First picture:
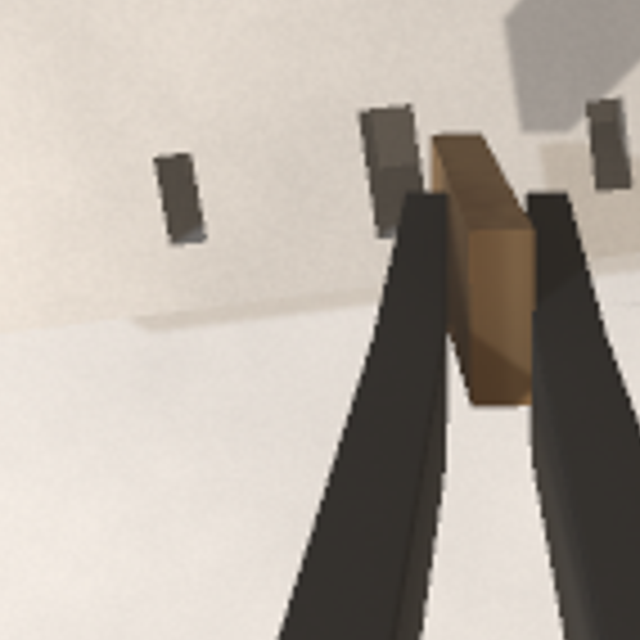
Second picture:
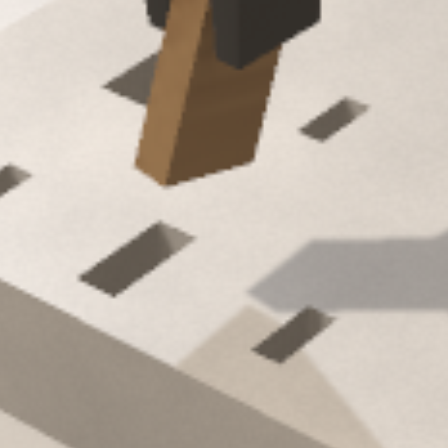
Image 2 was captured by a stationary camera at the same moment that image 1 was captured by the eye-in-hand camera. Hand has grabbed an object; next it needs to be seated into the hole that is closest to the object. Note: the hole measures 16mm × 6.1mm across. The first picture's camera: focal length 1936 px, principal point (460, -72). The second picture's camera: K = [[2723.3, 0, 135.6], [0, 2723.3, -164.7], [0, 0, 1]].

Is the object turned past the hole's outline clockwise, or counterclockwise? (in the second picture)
clockwise
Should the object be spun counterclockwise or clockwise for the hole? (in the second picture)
Counterclockwise
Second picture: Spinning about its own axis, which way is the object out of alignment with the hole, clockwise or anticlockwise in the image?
It's out clockwise.
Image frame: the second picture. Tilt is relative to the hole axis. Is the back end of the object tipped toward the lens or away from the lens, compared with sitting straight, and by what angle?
Away from the lens, 5.5°
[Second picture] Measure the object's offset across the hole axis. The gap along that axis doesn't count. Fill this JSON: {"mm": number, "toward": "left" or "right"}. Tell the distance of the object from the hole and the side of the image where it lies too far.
{"mm": 7, "toward": "right"}
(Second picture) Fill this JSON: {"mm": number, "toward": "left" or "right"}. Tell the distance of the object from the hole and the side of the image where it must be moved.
{"mm": 7, "toward": "left"}
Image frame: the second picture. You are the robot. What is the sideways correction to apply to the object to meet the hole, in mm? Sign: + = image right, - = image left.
-7 mm
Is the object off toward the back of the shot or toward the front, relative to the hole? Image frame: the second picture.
Toward the front
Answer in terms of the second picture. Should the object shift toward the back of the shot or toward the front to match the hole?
Toward the back
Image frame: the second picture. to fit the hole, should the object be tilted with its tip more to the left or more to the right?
right
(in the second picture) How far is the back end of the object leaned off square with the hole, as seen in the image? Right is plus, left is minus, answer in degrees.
11.8°
